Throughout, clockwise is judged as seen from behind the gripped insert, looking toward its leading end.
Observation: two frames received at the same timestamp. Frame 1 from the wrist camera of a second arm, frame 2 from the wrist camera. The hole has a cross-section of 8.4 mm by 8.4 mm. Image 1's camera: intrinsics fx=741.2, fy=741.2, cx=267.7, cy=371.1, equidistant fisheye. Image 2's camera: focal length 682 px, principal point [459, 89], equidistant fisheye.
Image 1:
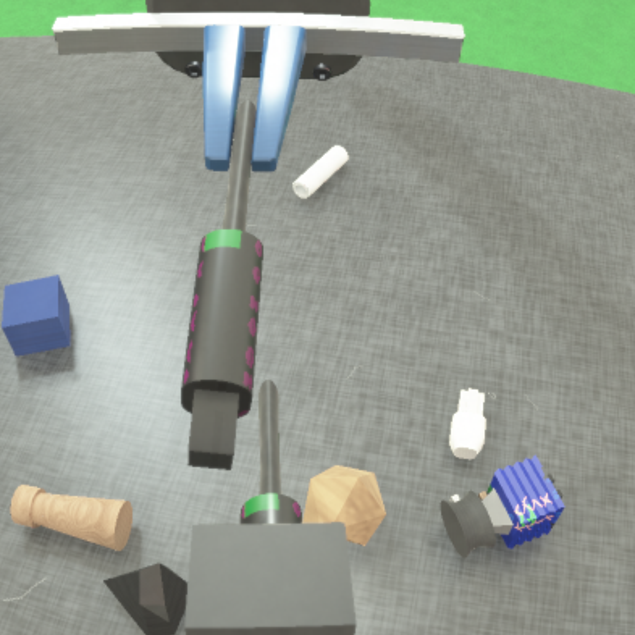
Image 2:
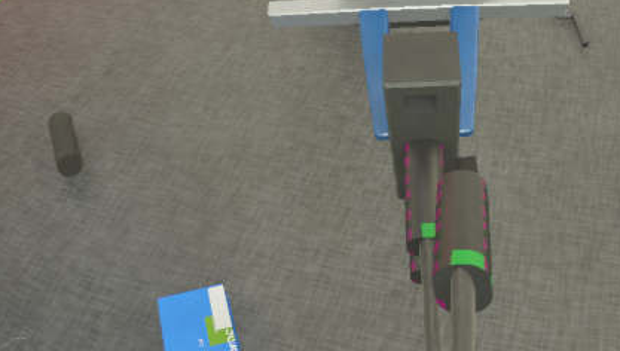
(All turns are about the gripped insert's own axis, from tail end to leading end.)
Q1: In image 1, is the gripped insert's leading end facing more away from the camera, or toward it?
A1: toward
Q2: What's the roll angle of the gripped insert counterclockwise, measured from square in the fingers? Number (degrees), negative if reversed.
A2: 6.8
